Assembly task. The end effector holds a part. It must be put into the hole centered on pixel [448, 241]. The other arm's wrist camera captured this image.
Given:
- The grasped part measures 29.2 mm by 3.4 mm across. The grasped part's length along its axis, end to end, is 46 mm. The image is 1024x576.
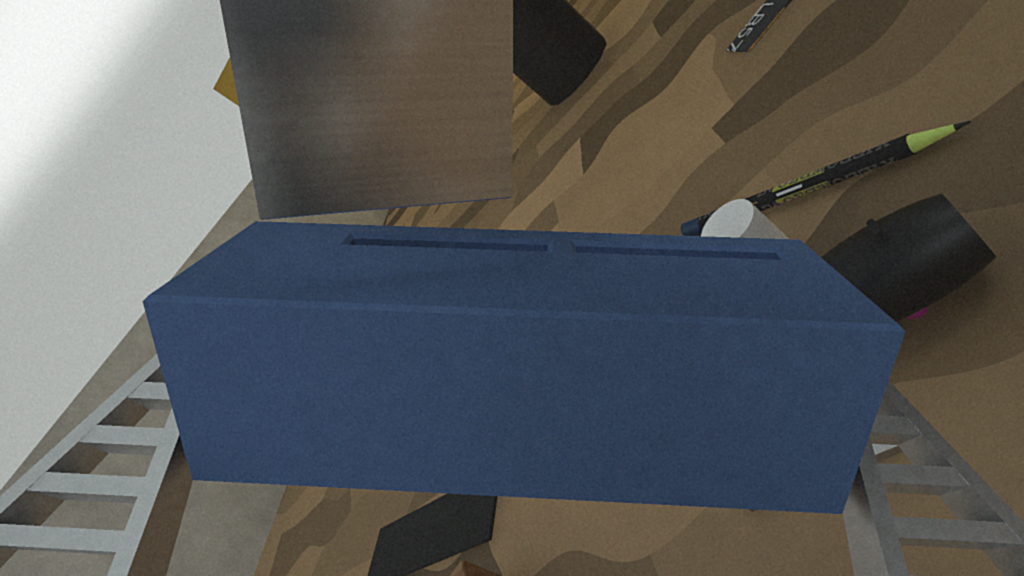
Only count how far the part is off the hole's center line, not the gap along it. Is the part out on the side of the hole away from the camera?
No

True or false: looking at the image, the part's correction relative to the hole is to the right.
True

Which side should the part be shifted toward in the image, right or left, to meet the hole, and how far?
Right, 7.1 mm
